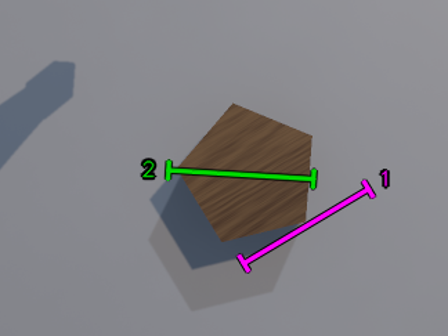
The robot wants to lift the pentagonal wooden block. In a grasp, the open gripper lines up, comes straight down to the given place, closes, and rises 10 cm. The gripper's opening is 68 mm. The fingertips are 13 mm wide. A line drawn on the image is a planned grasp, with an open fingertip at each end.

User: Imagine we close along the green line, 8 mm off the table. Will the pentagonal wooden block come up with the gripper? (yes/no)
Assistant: yes
